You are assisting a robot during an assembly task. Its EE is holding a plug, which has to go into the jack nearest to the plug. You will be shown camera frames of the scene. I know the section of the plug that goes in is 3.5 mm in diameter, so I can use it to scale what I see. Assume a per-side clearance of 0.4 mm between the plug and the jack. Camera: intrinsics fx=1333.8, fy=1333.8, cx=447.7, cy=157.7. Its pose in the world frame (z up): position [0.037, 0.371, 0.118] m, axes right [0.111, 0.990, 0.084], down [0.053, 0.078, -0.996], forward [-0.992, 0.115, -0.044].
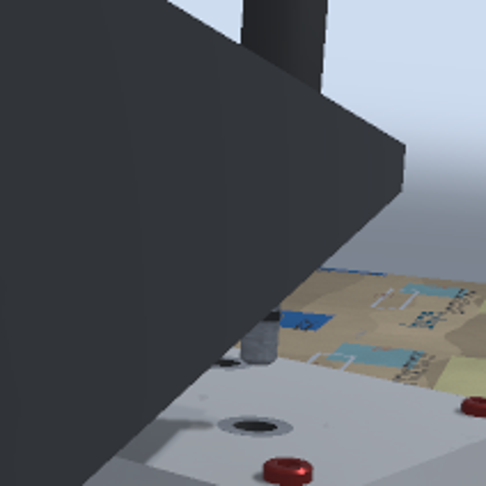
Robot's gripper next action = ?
It's lined up and straight, so guide it straight in.
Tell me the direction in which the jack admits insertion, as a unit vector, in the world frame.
[0.00, 0.00, -1.00]
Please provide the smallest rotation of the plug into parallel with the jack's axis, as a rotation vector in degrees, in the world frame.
[0, 1, 0]
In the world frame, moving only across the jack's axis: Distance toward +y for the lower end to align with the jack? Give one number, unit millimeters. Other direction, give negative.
0.2
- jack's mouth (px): (255, 426)
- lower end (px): (257, 362)
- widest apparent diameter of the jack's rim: 45 px
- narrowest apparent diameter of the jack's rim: 11 px
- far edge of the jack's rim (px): (255, 420)
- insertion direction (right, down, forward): [-0.08, 1.00, 0.04]
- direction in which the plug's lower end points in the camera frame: [-0.08, 1.00, 0.03]
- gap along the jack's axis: 6.2 mm
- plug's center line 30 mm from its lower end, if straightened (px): (282, 46)
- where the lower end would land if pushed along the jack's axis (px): (252, 427)
